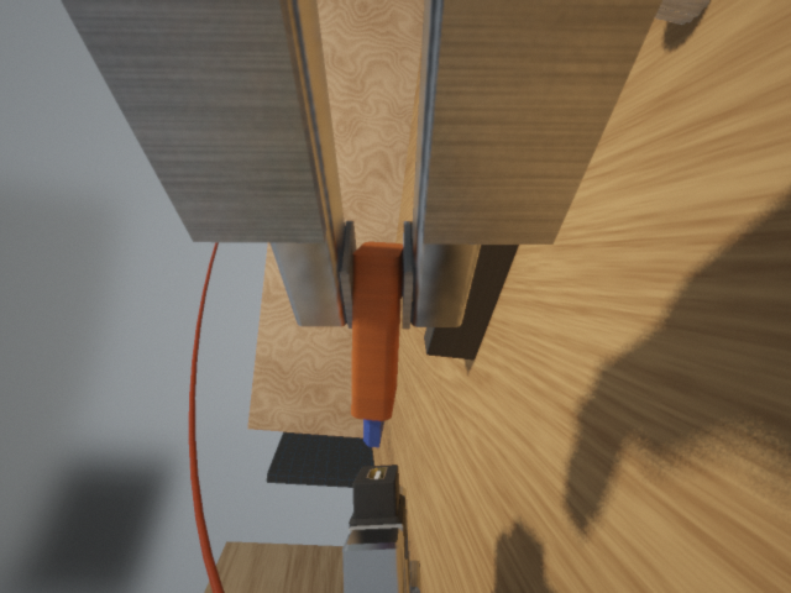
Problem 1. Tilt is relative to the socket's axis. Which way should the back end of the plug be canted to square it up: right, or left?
It should be canted left.
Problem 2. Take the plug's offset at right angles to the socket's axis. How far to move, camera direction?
31.3 mm away from the camera.
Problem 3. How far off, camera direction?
31.3 mm too close to the camera.
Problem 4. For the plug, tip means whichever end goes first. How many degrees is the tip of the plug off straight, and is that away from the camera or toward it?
28°, away from the camera
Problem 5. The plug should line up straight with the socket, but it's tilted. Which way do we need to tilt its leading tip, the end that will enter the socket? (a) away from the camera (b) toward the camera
b
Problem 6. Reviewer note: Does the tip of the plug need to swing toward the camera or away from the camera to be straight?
The tip needs to swing 28° toward the camera.
